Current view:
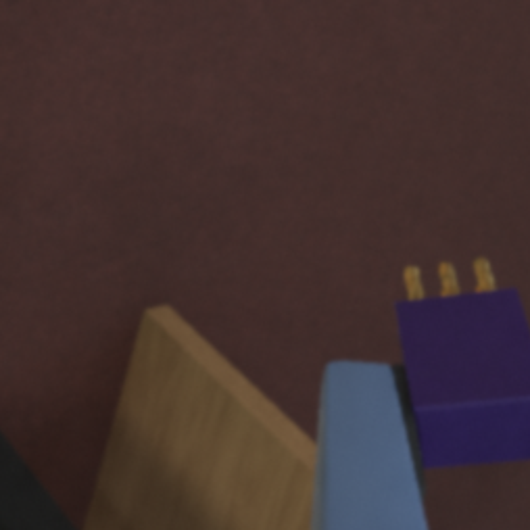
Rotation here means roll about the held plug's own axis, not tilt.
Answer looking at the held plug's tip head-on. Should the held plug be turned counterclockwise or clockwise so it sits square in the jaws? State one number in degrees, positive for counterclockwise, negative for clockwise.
+15
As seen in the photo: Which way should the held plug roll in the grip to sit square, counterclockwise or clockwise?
clockwise
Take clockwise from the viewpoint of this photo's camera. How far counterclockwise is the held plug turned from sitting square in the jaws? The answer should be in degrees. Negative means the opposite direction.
+15
